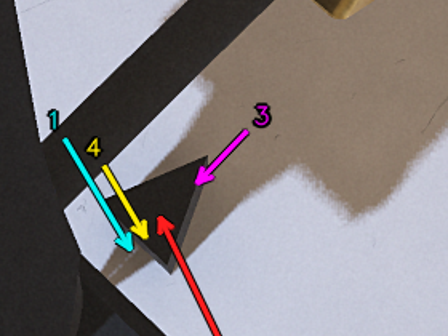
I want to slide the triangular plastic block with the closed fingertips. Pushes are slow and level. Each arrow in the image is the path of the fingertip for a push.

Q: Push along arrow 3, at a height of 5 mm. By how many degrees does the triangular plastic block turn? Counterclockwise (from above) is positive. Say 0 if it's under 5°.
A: 0
